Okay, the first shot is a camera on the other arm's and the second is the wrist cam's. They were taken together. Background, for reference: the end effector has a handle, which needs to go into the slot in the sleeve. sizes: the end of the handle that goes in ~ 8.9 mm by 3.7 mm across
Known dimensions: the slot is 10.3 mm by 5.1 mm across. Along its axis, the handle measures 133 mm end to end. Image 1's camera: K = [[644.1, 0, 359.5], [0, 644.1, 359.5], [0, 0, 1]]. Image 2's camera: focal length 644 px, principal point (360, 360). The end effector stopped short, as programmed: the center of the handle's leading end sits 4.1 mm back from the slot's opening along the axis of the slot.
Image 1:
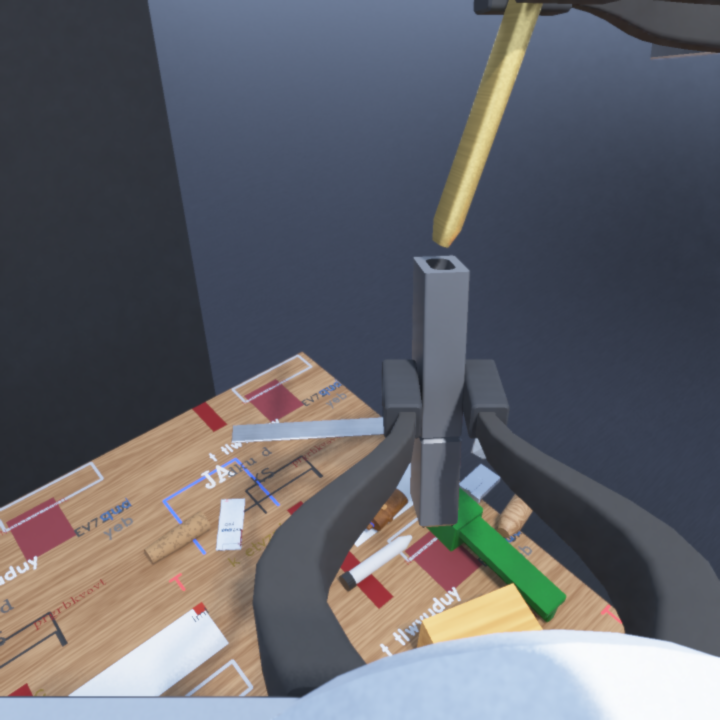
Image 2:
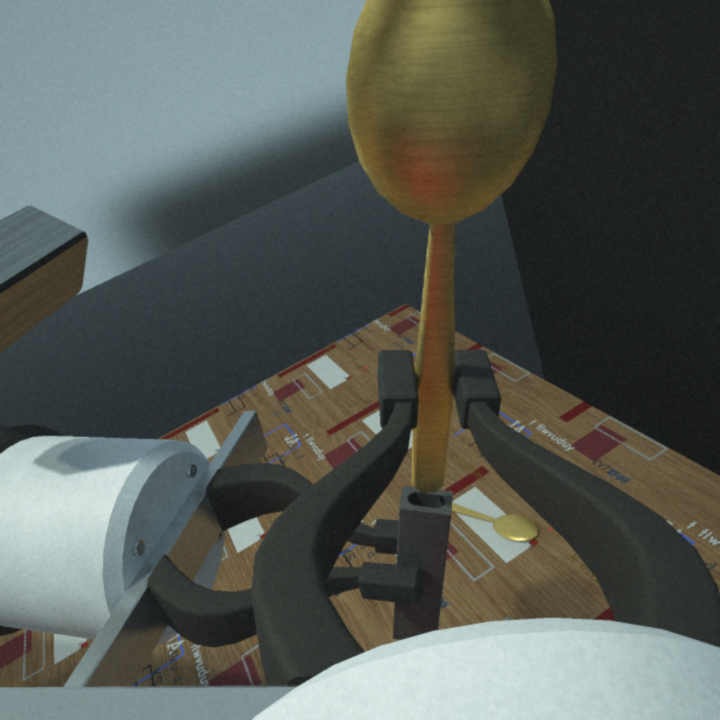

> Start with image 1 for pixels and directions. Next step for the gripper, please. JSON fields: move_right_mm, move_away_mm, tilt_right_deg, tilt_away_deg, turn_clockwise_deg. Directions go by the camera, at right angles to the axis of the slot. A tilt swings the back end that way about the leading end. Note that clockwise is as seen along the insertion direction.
{"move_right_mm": 0.1, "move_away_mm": -0.2, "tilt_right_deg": -18, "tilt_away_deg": -4, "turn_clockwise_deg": 10}
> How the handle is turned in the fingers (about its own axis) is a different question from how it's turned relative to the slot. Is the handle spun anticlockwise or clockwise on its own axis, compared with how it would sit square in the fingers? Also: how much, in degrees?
anticlockwise, 1°
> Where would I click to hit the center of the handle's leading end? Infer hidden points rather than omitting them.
(440, 243)
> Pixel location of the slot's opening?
(440, 264)
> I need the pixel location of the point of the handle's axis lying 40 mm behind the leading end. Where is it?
(515, 31)
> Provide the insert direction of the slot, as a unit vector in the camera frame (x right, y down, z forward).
[0.02, 0.93, 0.37]
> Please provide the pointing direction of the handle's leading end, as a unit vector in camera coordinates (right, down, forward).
[-0.29, 0.89, 0.34]
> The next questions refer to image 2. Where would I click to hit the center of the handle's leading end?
(428, 488)
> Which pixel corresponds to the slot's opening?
(426, 499)
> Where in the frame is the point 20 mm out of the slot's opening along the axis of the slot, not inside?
(430, 444)
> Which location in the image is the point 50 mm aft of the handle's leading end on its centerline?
(434, 376)
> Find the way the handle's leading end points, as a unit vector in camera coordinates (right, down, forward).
[0.06, 0.63, 0.78]
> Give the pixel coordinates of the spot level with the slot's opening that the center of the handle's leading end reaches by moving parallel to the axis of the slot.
(427, 499)
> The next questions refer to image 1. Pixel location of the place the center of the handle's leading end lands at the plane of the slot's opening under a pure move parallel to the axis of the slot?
(439, 263)
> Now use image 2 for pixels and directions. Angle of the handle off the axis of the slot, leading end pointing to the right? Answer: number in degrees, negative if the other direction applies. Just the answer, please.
1
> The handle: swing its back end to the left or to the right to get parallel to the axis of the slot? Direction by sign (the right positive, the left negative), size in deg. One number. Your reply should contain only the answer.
1
